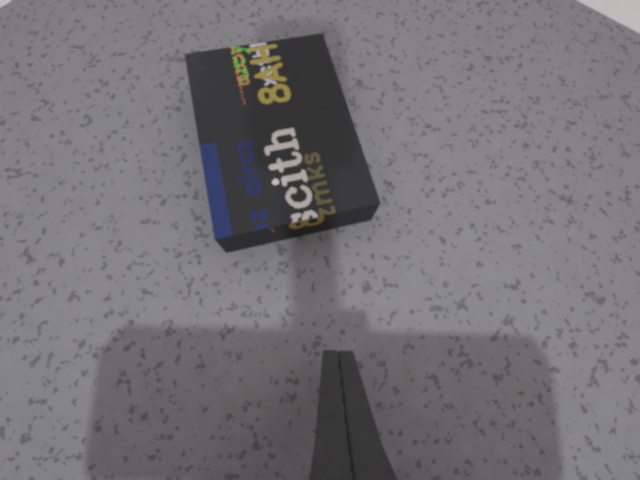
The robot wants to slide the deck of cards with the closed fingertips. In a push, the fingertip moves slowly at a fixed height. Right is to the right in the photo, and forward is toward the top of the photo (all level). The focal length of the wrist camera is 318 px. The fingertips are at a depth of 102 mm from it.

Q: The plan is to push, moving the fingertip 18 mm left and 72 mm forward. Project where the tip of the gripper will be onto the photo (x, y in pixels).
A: (286, 170)

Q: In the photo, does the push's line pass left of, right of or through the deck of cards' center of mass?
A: Through it

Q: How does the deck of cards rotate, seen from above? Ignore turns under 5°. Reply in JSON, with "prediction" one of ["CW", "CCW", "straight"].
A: {"prediction": "straight"}
